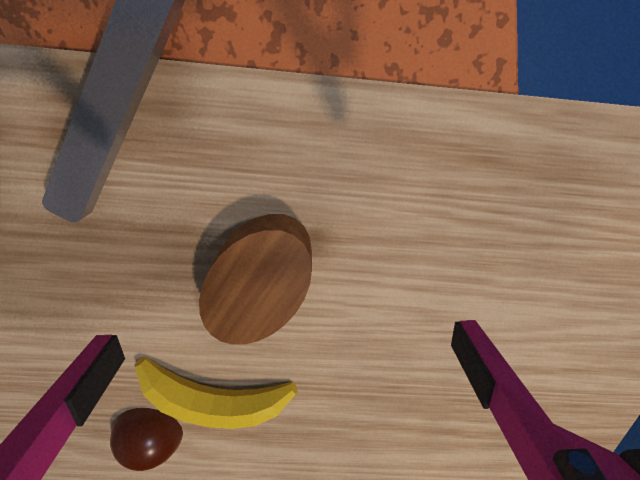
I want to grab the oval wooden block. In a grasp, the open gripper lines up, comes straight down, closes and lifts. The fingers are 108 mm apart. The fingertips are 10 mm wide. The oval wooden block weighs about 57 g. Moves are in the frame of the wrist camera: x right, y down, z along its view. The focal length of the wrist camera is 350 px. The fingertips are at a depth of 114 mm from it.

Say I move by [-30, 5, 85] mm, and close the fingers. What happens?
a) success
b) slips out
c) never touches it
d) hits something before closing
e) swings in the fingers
c

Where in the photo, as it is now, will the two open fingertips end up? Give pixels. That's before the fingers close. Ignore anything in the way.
[153, 309] and [342, 301]

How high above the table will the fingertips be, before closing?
32 mm
